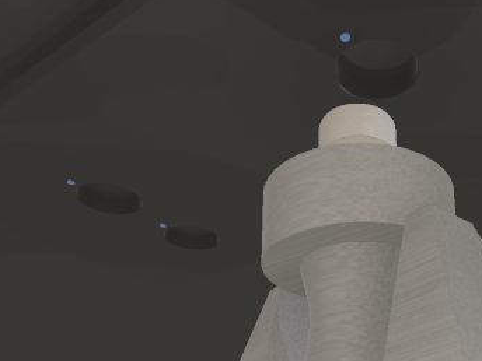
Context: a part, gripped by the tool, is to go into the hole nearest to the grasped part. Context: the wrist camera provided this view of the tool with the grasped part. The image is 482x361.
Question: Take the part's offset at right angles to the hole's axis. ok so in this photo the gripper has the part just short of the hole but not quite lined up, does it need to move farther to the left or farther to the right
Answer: farther to the right

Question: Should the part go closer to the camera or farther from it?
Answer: Farther

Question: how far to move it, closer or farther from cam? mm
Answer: farther, 2.1 mm

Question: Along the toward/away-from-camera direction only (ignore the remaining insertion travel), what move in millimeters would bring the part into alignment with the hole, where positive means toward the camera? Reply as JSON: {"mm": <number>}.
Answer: {"mm": -2.1}
